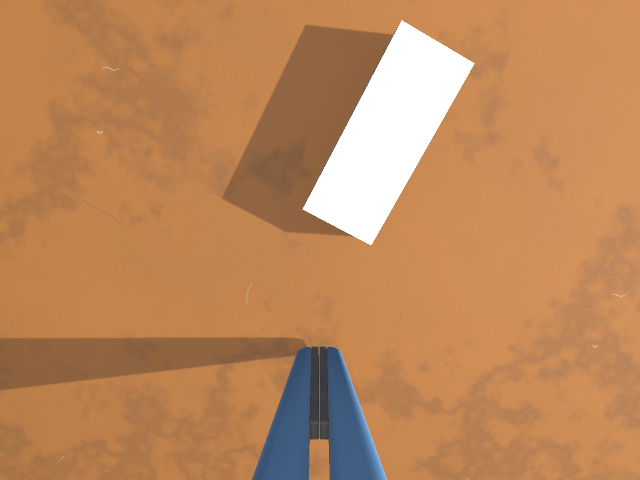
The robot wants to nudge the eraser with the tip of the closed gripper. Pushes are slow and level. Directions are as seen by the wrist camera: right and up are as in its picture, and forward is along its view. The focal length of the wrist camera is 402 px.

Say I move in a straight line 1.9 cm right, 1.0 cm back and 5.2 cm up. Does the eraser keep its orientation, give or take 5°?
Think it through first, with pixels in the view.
The push goes from (319, 353) to (388, 179).
In the view, it goes mostly up.
The center of mass is at (382, 139).
The push's line passes right of the center of mass.
Pushing up, right of the center of mass, turns it counterclockwise.
Answer: No

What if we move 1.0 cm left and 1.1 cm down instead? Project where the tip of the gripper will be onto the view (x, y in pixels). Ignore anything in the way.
(286, 389)
